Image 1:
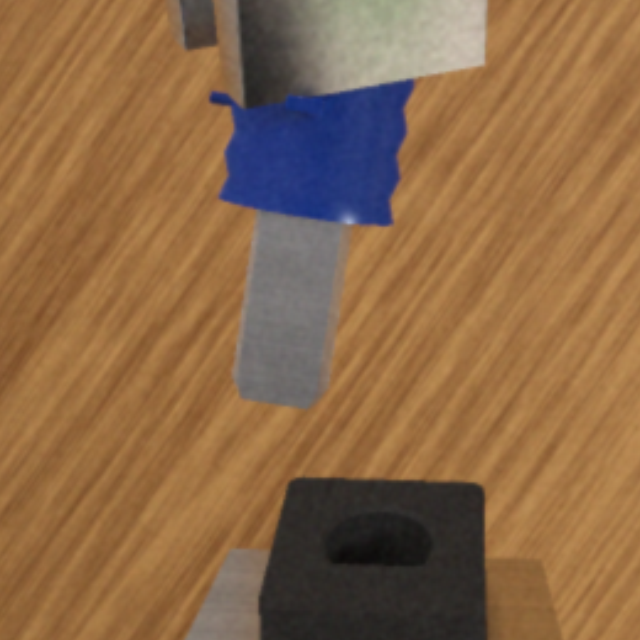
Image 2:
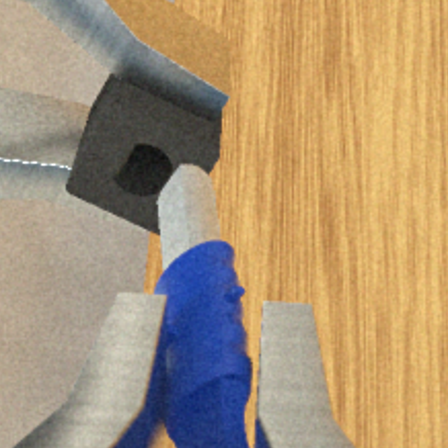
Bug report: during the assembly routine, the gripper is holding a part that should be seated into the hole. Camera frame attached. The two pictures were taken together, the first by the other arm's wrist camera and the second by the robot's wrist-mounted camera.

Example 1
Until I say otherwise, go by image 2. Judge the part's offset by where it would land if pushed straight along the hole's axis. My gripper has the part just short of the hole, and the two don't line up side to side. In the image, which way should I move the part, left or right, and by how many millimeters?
Left, 6 mm
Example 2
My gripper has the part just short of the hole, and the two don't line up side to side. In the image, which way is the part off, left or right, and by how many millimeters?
Right, 6 mm
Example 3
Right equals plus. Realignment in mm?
-6 mm
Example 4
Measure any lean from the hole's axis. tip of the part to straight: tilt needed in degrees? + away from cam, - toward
+12°
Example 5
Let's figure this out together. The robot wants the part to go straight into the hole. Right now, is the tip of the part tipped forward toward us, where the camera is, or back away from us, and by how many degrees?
Forward toward us, 12 degrees.
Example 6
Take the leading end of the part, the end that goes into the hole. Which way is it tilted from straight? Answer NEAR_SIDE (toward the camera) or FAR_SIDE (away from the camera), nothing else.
NEAR_SIDE
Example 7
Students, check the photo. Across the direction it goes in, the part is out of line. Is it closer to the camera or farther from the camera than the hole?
Closer
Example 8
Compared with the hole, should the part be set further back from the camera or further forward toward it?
Further back
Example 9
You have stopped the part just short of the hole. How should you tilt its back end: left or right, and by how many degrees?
Left, 11°
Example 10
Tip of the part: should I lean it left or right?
Right.
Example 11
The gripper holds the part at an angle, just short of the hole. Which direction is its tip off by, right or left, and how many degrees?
Left, 11 degrees
